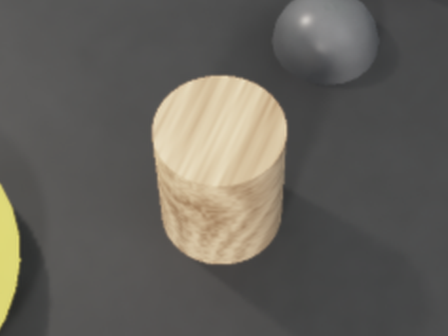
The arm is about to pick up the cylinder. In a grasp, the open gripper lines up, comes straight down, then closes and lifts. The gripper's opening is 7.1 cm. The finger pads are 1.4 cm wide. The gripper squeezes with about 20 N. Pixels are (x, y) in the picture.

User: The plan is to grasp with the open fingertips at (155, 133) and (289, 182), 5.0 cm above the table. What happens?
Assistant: It's held firmly, and lifts cleanly.
